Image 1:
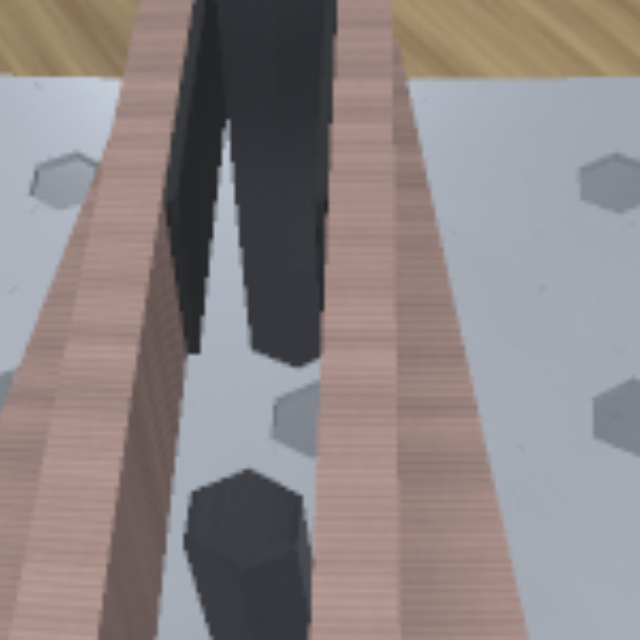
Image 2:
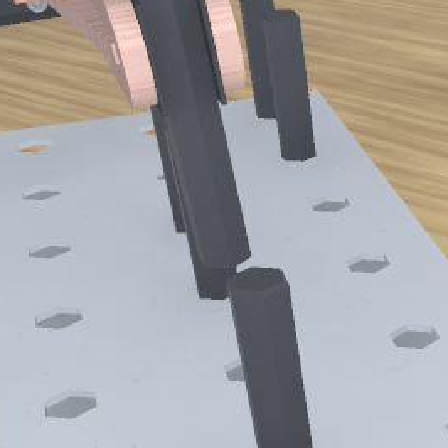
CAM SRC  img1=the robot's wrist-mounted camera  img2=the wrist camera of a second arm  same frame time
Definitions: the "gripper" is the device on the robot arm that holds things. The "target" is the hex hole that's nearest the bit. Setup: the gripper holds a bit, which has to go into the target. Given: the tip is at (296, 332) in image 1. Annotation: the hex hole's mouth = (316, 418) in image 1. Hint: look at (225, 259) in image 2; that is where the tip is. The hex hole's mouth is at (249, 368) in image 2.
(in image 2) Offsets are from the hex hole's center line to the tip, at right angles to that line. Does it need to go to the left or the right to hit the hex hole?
right
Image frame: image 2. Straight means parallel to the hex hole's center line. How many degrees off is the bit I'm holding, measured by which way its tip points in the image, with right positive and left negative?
3°
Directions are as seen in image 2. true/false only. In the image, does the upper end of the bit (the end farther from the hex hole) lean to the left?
true
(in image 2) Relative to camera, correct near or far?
Near
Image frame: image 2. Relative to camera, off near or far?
Far
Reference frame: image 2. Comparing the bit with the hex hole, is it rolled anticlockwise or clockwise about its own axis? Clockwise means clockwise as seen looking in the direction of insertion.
anticlockwise
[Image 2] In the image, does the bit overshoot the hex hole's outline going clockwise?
No.
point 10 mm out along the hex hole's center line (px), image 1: (307, 361)
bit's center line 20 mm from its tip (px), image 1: (285, 186)
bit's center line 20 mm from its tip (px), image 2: (200, 151)
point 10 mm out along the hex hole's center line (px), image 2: (241, 322)
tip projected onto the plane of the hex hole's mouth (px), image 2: (243, 357)
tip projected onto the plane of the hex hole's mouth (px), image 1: (314, 454)
